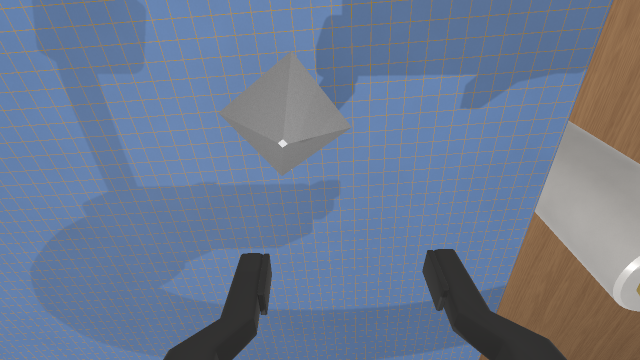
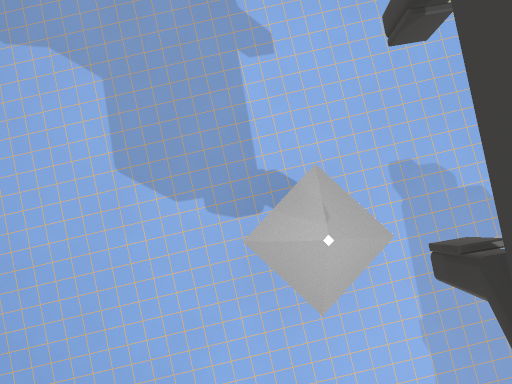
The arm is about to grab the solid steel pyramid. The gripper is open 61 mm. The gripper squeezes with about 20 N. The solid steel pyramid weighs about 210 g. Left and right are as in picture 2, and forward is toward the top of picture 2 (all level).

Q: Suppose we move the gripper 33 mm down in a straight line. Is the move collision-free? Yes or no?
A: Yes
